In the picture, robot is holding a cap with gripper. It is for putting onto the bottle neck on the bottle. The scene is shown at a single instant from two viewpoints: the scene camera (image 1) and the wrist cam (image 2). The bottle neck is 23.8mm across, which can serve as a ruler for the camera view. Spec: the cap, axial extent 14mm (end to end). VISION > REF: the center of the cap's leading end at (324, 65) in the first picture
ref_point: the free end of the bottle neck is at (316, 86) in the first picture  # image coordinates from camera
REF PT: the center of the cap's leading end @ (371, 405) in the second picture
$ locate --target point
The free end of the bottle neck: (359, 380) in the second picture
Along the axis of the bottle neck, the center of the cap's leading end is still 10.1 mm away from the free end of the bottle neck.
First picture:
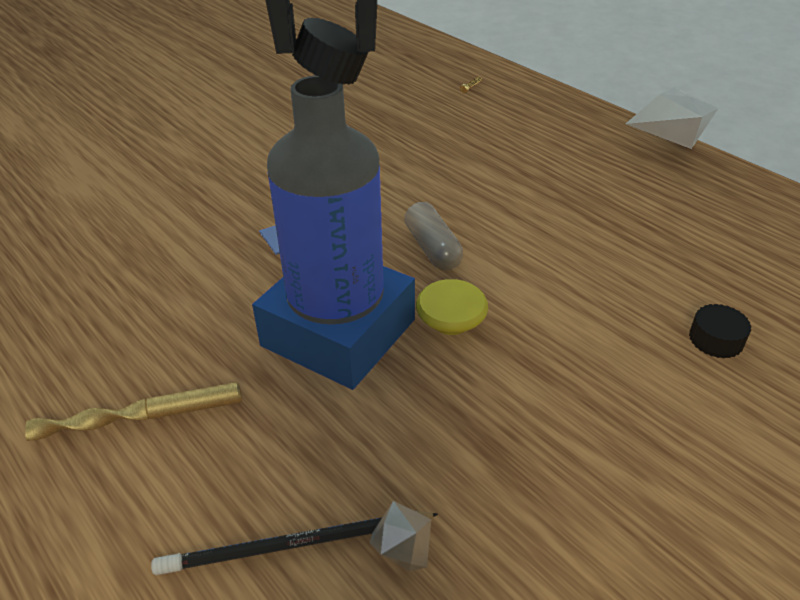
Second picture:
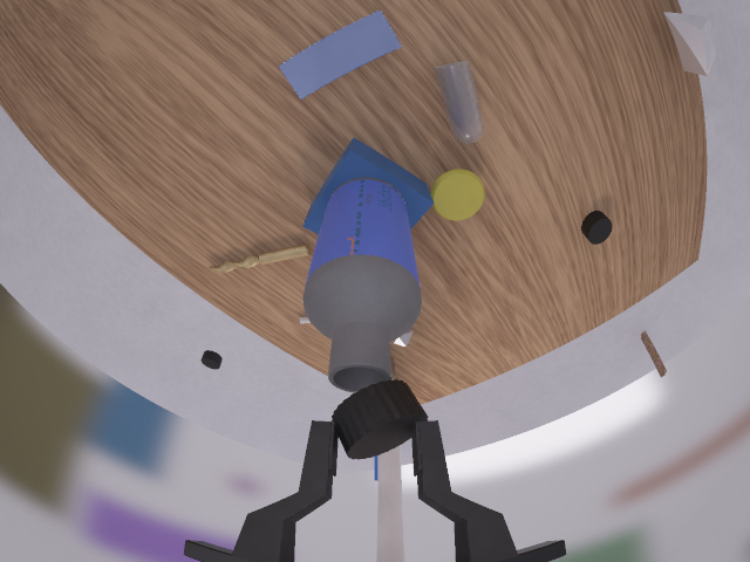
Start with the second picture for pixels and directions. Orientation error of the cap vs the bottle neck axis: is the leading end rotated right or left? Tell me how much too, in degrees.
left, 25°
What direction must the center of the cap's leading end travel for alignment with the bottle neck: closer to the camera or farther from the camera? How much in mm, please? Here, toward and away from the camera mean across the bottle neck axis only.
closer, 1.0 mm
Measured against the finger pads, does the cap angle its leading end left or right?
left
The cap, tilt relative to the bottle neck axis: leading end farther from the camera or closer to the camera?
farther
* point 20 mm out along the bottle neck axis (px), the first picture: (312, 42)
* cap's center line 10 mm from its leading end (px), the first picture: (333, 44)
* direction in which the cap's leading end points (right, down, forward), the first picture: [-0.41, 0.72, 0.55]
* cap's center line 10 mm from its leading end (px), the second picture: (383, 428)
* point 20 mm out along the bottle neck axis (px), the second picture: (357, 430)
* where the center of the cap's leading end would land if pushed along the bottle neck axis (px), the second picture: (371, 381)
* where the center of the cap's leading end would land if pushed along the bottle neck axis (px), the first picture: (326, 87)
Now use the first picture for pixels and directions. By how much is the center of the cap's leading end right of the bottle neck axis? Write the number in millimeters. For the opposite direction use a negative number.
4.3
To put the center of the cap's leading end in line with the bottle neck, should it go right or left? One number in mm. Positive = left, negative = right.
4.3
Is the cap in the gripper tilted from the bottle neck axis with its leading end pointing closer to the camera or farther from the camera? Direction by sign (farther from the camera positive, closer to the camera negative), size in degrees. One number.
-1
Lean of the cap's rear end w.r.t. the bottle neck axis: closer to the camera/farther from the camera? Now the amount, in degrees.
farther, 1°
